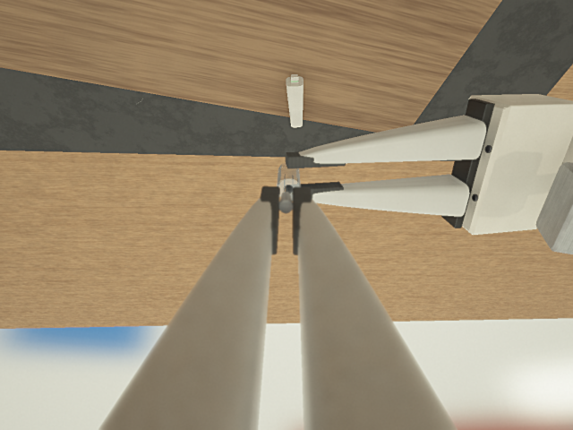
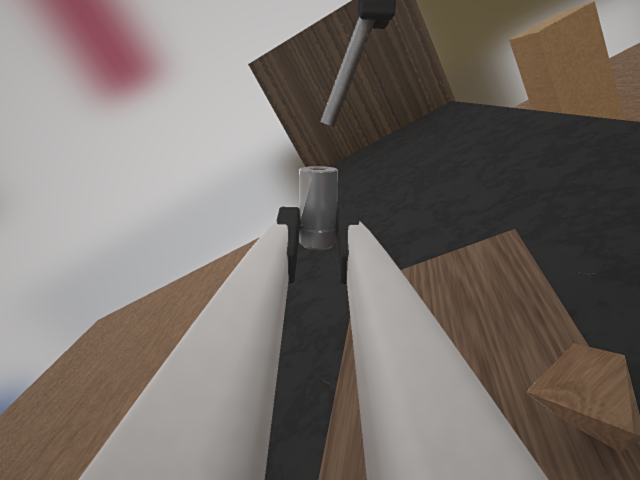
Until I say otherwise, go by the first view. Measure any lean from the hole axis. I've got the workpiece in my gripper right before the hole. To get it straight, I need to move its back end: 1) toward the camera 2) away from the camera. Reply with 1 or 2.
2

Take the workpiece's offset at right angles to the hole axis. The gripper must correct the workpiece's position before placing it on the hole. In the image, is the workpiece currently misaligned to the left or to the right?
To the left

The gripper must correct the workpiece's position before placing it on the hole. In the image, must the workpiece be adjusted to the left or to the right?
To the right

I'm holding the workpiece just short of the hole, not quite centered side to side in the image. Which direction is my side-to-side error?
Leftward.

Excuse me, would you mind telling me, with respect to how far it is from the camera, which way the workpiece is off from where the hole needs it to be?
Too near the camera

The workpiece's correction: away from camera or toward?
Away from the camera.
